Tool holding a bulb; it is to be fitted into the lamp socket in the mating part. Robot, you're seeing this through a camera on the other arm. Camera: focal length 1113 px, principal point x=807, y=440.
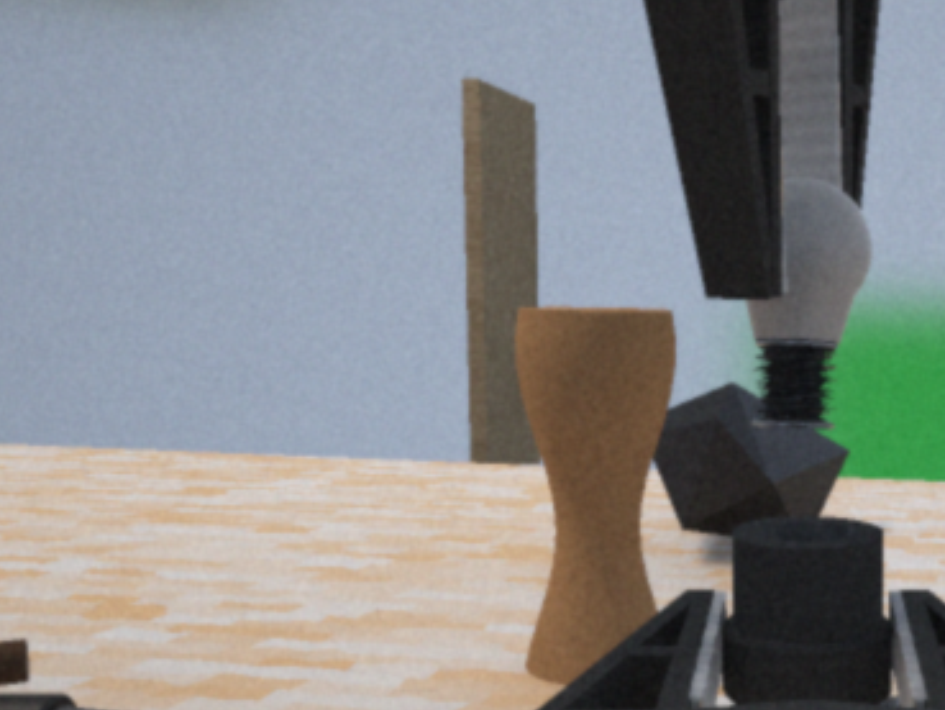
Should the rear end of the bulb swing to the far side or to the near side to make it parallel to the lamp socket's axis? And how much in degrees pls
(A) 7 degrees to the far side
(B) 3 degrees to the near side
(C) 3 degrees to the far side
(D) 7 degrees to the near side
D
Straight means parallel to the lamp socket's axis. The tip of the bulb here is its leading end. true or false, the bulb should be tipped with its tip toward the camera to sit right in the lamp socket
false
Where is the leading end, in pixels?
x=793, y=427
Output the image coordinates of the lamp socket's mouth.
x=807, y=531
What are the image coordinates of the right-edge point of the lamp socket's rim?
x=853, y=531
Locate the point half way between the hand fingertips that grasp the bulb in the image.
x=786, y=286
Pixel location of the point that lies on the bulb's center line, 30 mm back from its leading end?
x=802, y=211
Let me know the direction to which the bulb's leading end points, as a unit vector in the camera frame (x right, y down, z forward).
[-0.05, 1.00, 0.02]
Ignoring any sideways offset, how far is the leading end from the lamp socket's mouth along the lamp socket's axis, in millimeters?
15.3 mm
